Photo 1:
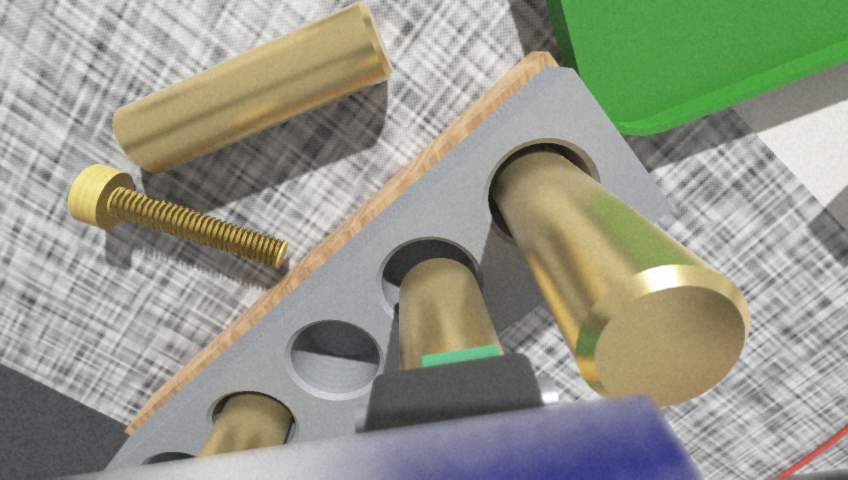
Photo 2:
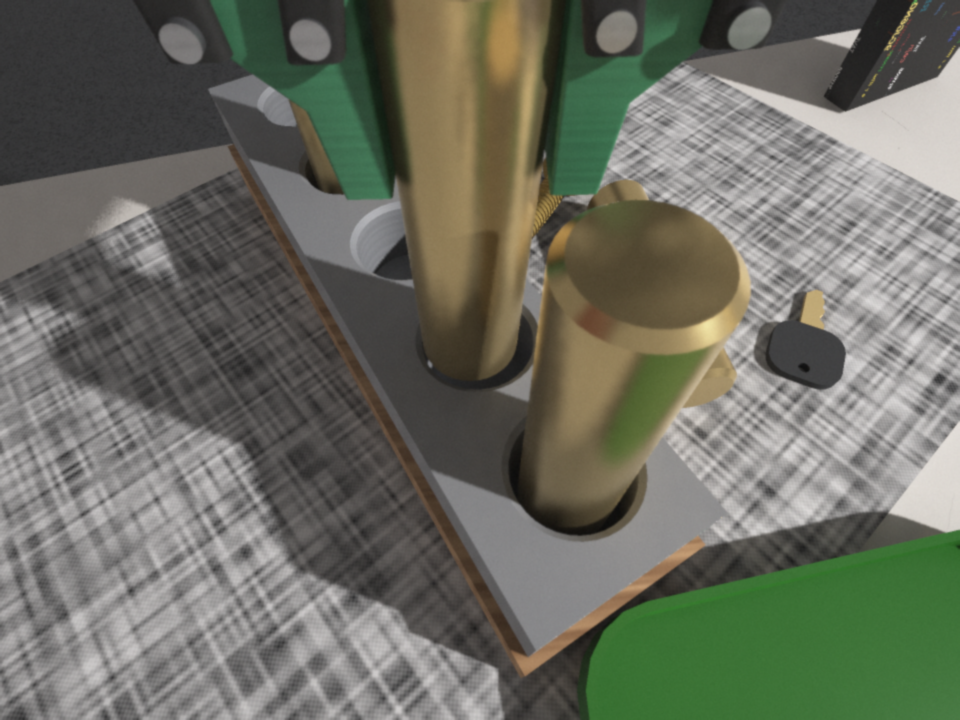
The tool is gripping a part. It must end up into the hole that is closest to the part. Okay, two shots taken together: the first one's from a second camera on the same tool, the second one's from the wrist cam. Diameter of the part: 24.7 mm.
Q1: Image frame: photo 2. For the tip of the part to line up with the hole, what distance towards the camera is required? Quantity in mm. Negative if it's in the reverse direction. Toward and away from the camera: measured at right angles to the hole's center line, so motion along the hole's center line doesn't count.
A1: -2.2
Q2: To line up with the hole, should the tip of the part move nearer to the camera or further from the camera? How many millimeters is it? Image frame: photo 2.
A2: Further, 2.2 mm
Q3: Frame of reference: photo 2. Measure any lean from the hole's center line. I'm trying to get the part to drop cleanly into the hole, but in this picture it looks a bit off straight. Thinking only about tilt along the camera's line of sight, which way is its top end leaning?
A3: Toward the camera
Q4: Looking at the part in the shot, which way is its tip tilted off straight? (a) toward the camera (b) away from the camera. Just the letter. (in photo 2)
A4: b
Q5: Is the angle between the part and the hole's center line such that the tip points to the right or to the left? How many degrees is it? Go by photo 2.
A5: Left, 2°
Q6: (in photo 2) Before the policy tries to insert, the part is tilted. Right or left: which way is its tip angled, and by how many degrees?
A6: Left, 2 degrees
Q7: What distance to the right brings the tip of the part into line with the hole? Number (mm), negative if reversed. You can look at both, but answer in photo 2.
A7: 2.2
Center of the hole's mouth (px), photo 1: (429, 286)
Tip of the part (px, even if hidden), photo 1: (438, 291)
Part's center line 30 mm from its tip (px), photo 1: (448, 347)
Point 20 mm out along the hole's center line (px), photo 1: (431, 322)
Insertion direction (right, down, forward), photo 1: [-0.01, -0.39, 0.92]
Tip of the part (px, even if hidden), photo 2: (469, 342)
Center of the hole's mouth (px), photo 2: (477, 337)
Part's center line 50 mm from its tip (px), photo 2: (468, 205)
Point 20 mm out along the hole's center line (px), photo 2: (475, 289)
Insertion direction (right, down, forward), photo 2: [0.02, 0.53, 0.85]
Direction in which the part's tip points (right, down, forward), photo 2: [-0.01, 0.48, 0.88]
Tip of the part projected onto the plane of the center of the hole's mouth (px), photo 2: (470, 344)
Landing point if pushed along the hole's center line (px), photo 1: (438, 290)
